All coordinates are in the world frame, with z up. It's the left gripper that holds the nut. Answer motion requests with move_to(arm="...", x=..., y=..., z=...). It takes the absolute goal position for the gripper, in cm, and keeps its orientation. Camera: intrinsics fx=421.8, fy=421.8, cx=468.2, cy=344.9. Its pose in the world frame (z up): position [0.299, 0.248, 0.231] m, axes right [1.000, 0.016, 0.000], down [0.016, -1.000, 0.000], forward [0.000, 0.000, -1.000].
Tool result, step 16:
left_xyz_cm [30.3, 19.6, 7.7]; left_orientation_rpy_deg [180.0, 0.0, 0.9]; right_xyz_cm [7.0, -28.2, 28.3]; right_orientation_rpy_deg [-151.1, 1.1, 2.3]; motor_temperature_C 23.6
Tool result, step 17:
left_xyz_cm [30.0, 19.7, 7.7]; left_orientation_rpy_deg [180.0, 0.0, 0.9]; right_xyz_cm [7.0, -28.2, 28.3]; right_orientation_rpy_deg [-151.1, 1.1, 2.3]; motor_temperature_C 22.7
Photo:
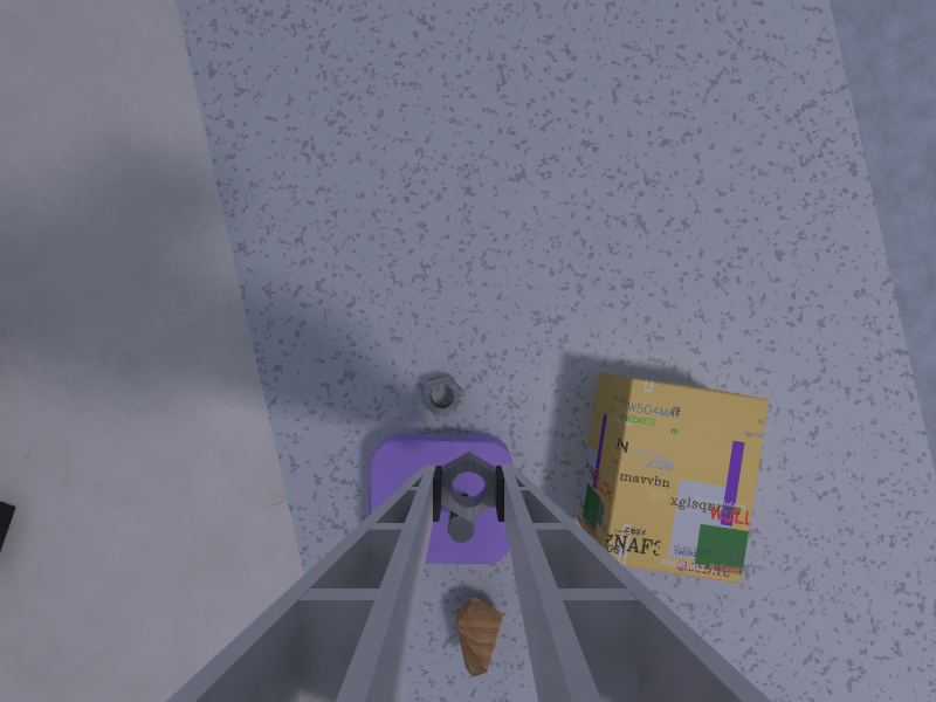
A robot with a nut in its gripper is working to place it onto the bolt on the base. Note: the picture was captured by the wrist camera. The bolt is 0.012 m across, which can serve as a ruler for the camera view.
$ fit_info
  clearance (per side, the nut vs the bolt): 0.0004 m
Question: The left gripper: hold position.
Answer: move_to(arm="left", x=30.0, y=19.7, z=7.7)

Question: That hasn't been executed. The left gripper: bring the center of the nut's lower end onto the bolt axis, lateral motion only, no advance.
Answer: move_to(arm="left", x=29.7, y=16.9, z=7.7)

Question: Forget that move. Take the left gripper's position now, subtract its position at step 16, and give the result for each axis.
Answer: [-0.3, 0.1, 0.0]

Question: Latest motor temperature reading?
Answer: 22.7 C
